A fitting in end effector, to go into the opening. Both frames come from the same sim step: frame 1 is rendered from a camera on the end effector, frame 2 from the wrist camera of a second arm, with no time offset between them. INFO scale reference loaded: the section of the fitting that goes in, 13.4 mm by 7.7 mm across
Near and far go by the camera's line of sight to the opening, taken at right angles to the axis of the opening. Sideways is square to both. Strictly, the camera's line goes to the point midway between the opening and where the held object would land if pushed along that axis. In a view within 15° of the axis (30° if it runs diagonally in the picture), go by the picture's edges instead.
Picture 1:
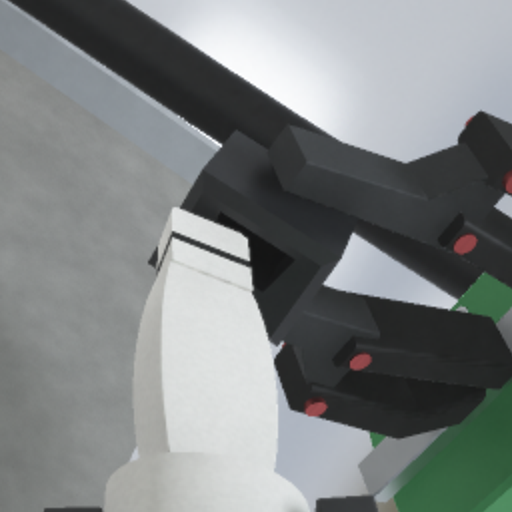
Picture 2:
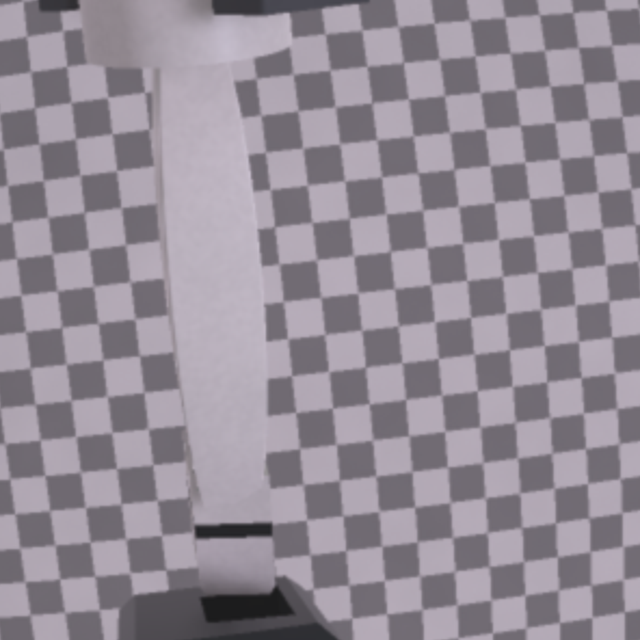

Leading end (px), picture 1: (198, 235)
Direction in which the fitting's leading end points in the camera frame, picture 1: [0.03, -0.55, 0.83]
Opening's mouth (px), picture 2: (244, 604)

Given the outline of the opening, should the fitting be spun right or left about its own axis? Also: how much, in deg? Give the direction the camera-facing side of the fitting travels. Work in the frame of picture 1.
Left, 1°

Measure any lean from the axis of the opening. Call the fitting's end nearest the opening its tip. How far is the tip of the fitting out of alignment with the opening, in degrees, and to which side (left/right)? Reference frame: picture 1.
22 degrees, left

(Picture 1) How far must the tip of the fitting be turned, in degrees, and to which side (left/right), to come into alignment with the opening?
22 degrees, right
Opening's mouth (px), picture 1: (245, 254)
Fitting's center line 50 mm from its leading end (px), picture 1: (208, 473)
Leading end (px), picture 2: (232, 567)
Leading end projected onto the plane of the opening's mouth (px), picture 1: (203, 229)
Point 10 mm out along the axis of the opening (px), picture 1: (227, 283)
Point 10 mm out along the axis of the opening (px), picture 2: (233, 508)
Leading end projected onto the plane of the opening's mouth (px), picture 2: (234, 588)

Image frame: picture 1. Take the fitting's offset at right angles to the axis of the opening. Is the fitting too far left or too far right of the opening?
left

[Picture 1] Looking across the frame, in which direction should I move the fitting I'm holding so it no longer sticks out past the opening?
To the right.
